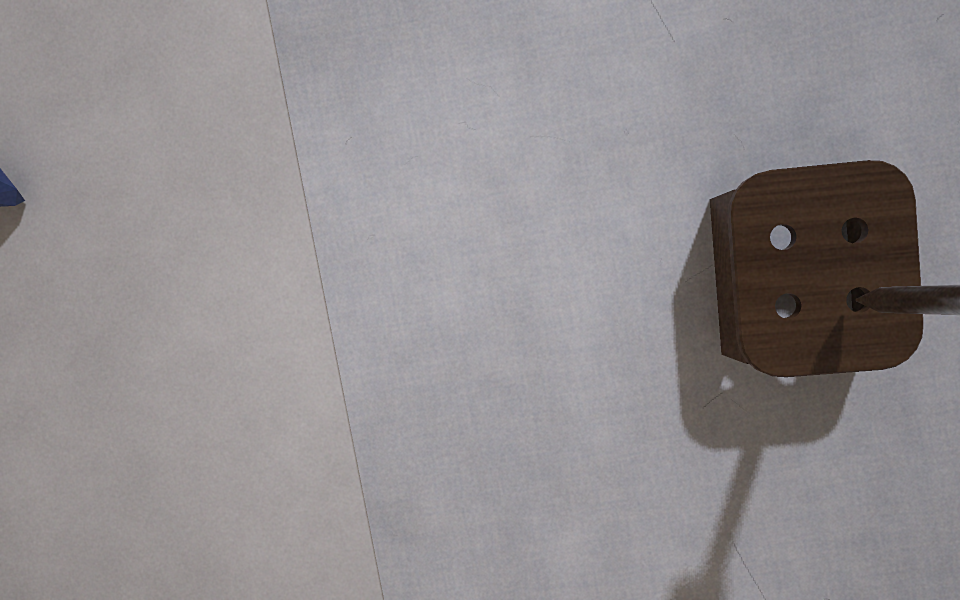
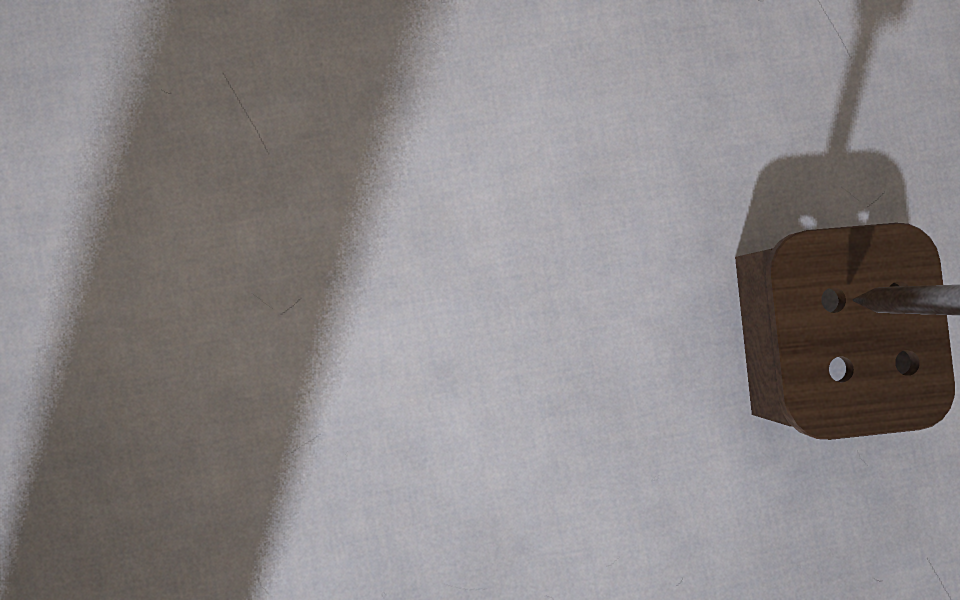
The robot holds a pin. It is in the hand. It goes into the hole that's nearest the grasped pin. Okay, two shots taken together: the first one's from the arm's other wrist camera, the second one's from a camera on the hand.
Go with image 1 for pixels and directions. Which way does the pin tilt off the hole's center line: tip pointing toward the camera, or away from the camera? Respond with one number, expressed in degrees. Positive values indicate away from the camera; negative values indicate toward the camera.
-3
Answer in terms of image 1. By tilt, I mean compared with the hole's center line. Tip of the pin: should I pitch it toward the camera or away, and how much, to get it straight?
Away, 3°
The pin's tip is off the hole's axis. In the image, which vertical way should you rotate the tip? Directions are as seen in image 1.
Up
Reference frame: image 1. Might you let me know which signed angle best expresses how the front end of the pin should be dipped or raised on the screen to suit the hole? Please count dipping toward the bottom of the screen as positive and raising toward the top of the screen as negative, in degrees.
-2°
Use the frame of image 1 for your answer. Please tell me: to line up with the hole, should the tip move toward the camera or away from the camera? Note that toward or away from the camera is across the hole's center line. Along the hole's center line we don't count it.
away
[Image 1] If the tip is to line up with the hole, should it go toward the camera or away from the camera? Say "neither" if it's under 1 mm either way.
away
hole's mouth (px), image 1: [859, 299]
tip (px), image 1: [857, 299]
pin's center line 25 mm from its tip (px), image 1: [947, 299]
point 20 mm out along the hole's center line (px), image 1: [920, 303]
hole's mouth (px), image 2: [833, 300]
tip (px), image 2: [854, 300]
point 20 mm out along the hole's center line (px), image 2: [901, 296]
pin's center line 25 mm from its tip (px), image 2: [943, 300]
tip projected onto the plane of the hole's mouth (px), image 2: [843, 300]
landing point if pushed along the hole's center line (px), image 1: [848, 299]
